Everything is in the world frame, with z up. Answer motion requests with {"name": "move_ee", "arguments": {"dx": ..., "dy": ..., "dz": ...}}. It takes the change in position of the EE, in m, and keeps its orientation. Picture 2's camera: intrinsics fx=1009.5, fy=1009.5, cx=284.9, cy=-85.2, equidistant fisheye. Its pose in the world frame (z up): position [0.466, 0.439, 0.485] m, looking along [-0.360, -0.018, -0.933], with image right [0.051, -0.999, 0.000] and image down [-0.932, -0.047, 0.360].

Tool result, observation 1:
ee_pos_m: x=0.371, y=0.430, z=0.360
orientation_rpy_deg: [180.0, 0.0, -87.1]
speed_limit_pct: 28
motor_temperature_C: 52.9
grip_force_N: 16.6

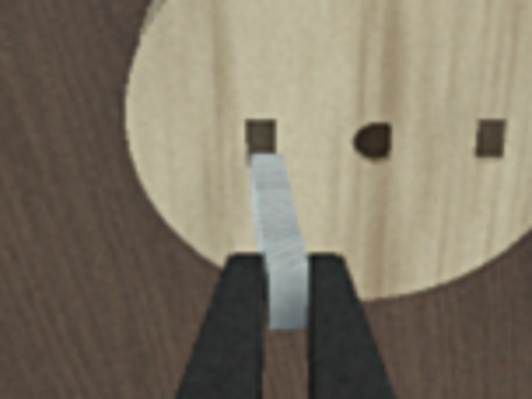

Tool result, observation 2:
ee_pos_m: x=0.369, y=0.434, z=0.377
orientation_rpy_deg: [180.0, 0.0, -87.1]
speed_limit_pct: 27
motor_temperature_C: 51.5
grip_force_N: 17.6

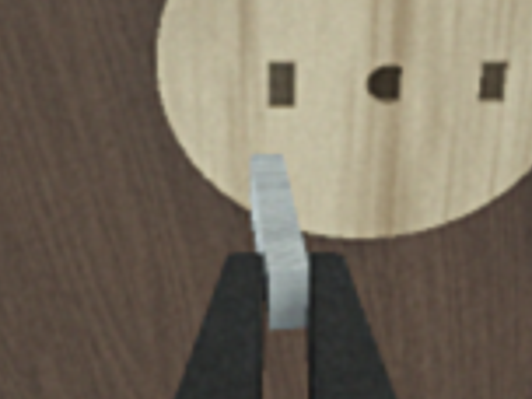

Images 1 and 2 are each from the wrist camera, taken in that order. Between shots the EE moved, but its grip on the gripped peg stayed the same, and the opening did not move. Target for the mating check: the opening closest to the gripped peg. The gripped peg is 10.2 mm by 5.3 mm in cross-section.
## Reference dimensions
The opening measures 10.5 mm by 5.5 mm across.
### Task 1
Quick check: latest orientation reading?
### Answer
[180.0, 0.0, -87.1]
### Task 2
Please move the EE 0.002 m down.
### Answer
{"name": "move_ee", "arguments": {"dx": 0.000, "dy": 0.000, "dz": -0.002}}
